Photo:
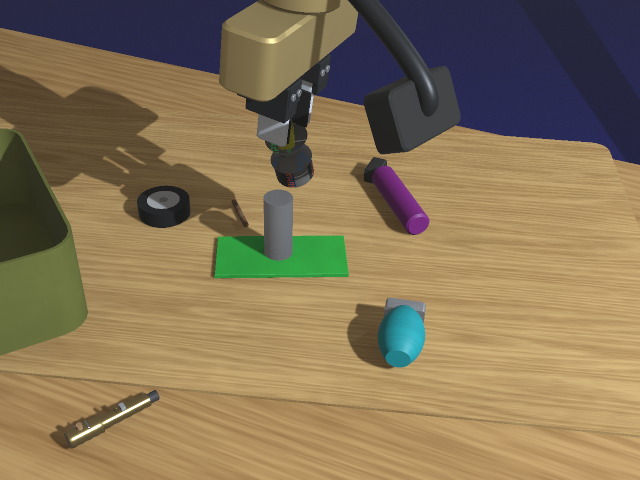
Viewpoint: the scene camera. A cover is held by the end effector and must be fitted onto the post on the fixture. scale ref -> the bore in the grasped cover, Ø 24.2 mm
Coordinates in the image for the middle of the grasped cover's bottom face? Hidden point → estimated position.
(295, 172)

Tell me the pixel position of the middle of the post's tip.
(278, 197)

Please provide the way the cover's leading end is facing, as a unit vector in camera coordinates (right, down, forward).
[0.14, 0.56, 0.82]

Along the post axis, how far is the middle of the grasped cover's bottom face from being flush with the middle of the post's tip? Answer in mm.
8.4 mm

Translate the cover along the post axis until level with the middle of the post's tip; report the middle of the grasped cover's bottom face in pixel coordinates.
(295, 181)

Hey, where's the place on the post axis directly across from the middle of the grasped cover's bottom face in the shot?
(278, 188)

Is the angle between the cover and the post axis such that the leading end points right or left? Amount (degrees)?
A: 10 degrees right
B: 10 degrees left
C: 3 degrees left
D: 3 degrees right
A

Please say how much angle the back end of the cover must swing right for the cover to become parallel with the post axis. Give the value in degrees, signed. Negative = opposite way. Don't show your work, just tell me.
+10

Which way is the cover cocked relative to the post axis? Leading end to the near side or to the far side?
far side

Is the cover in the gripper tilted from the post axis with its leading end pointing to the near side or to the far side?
far side

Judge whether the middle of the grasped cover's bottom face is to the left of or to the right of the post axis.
right

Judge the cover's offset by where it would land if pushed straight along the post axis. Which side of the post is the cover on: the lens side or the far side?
the far side

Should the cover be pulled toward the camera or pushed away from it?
pulled
